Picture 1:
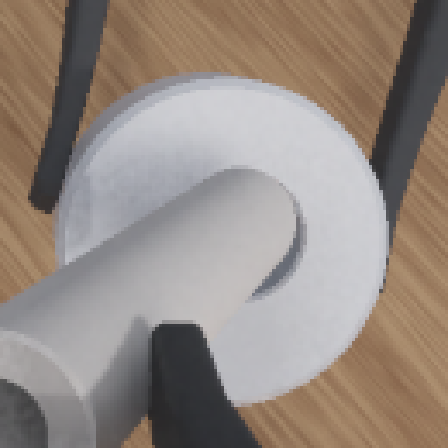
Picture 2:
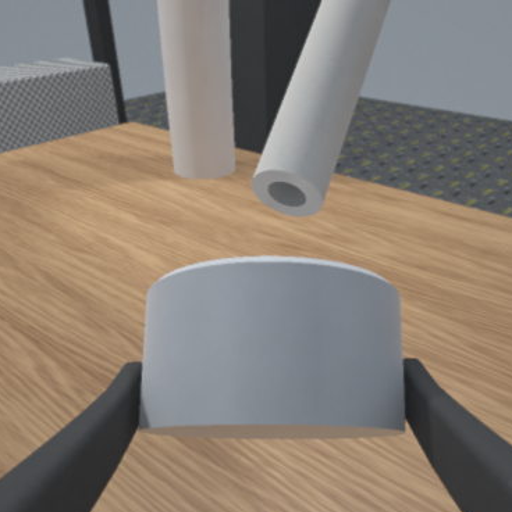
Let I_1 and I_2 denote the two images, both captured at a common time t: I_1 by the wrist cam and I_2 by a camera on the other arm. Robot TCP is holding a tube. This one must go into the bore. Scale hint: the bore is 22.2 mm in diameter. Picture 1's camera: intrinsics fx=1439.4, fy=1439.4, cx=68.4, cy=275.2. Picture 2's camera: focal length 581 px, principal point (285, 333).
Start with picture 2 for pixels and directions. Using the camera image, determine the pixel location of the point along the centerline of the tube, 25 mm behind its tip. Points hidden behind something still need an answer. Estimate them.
(316, 113)
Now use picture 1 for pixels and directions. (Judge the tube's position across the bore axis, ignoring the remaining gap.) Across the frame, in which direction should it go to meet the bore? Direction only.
right
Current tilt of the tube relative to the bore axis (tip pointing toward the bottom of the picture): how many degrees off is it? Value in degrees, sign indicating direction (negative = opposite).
-1
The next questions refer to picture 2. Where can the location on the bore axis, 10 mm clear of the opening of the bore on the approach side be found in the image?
(266, 253)
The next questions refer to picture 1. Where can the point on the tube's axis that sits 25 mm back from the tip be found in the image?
(209, 248)
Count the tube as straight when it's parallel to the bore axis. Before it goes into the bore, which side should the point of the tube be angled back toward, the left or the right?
It should be angled back toward the left.
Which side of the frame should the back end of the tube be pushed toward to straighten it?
Right
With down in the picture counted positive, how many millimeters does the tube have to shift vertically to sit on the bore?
6 mm
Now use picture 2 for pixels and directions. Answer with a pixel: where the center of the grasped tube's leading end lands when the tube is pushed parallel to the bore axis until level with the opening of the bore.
(286, 288)
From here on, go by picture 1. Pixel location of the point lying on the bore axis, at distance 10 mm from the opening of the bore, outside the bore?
(247, 245)
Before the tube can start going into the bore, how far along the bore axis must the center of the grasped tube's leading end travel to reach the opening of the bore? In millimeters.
23 mm
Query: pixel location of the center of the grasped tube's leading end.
(240, 221)
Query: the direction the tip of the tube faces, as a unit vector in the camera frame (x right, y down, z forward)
[0.29, -0.19, 0.94]
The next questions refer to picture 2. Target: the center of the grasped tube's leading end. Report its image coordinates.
(286, 194)
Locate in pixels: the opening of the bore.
(265, 293)
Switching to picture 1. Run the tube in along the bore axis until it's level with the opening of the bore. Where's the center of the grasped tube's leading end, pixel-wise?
(222, 204)
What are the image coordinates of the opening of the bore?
(239, 236)
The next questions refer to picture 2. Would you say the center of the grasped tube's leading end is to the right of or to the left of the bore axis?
Right
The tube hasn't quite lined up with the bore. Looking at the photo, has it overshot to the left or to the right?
It has overshot to the right.
